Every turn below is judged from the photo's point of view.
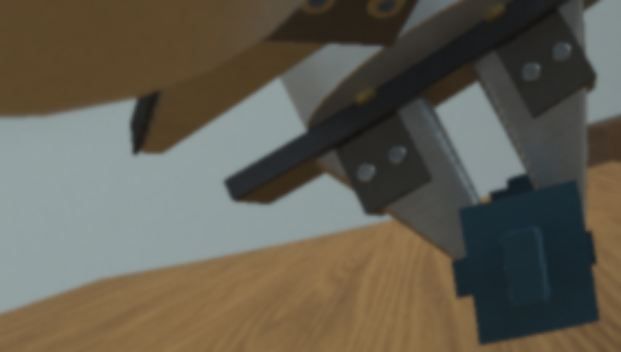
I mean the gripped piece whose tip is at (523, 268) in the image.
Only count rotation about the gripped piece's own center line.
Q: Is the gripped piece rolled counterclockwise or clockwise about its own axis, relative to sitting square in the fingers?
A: Clockwise
